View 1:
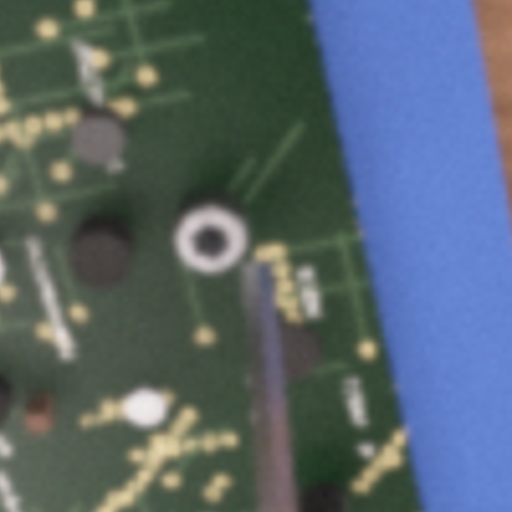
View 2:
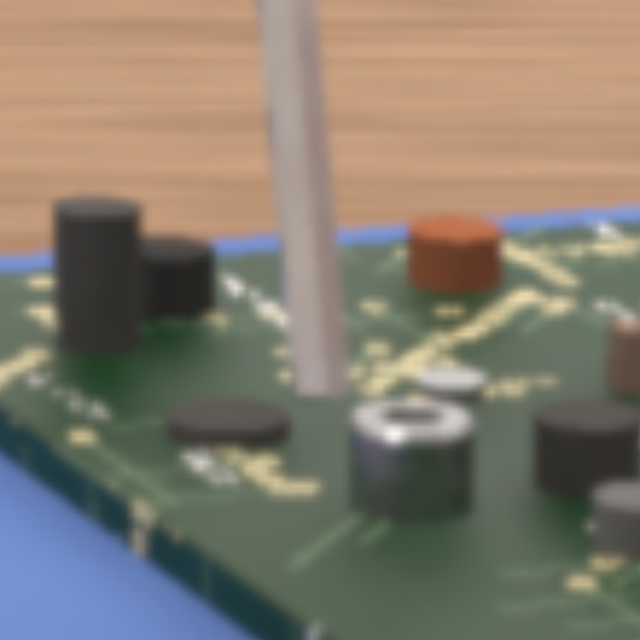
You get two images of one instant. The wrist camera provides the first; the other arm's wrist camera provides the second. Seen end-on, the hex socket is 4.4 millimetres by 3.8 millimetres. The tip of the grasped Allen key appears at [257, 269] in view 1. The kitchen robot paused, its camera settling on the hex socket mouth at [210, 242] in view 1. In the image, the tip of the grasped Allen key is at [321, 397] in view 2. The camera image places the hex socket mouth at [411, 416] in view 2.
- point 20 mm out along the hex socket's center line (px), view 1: [204, 346]

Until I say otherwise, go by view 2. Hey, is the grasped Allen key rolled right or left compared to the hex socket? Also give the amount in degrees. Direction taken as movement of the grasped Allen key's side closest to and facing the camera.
Can't tell exactly from this view: somewhere between 26° left and 13° right. A closer look or another angle would help.

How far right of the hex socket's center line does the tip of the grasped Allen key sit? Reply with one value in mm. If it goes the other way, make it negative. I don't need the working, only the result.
-5.3
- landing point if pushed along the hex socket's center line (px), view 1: [257, 267]

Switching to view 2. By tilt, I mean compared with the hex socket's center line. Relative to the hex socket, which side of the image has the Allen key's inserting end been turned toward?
Right

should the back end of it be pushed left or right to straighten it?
right
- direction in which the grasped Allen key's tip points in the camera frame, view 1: [-0.08, -0.56, 0.82]

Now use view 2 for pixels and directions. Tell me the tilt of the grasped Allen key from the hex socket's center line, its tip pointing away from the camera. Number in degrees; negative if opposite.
-10

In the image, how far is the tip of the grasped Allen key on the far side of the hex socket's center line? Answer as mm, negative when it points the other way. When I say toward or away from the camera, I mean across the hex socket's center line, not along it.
2.0
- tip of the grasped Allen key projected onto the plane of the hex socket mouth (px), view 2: [321, 404]
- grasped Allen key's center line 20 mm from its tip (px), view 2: [290, 46]
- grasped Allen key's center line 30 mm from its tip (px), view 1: [275, 485]
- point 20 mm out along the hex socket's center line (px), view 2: [414, 71]

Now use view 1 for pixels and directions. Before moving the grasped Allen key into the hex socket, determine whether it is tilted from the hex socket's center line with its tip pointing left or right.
left

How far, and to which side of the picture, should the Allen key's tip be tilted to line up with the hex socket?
3° to the right
